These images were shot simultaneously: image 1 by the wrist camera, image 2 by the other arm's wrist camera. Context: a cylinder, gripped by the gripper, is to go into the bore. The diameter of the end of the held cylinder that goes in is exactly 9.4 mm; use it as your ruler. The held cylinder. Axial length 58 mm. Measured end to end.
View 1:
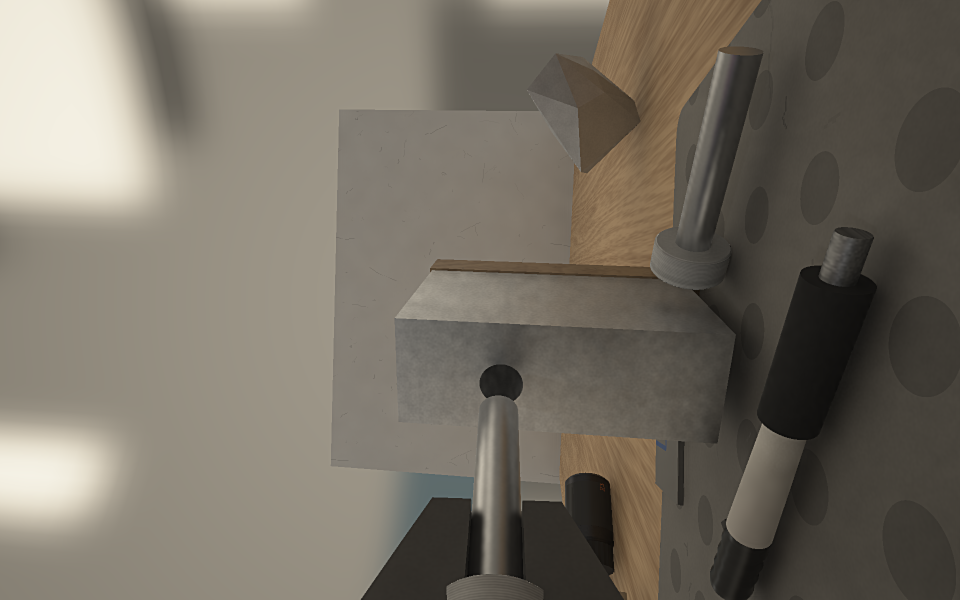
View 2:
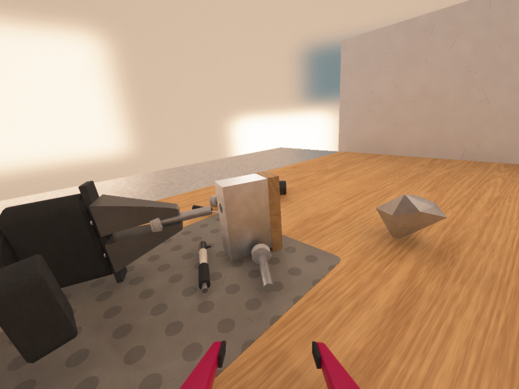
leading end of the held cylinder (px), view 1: (498,411)
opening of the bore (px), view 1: (501,384)
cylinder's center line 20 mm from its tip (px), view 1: (497,474)
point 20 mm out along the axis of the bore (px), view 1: (494,425)
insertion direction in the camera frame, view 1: [0.11, -0.30, 0.95]
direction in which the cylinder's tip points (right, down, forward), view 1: [0.04, -0.45, 0.89]
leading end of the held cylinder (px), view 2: (211,209)
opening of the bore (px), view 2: (220,208)
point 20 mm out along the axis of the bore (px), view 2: (202,212)
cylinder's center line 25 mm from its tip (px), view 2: (186,215)
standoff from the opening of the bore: 10.2 mm
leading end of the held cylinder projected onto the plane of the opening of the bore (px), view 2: (220,207)
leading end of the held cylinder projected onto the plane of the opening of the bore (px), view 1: (501,391)

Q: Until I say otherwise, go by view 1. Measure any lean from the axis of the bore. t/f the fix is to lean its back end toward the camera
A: true

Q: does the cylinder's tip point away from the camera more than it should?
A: no

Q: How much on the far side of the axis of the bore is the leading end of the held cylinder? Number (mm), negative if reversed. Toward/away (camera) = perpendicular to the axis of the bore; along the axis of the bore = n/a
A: 2.0

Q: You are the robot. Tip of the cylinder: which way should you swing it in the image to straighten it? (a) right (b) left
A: a

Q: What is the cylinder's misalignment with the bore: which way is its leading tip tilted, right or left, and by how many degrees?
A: Left, 5 degrees
